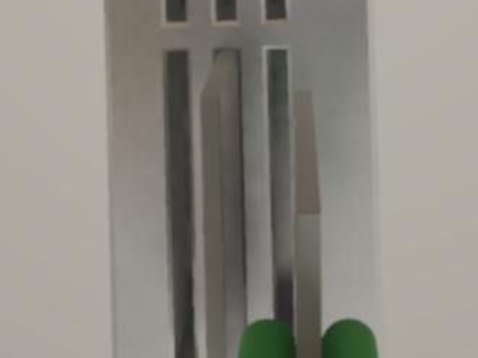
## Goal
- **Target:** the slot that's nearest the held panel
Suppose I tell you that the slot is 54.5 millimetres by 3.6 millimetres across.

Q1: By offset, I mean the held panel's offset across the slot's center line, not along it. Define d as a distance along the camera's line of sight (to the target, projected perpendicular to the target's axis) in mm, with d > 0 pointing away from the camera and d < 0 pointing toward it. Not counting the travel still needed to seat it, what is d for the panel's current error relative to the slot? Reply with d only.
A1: 3.7
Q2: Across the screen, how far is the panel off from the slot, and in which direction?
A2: 4.1 mm to the right
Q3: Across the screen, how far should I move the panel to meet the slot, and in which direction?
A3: 4.1 mm to the left
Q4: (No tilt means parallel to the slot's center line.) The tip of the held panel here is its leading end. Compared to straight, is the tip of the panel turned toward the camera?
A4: Yes
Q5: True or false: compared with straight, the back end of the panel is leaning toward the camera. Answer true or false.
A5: false
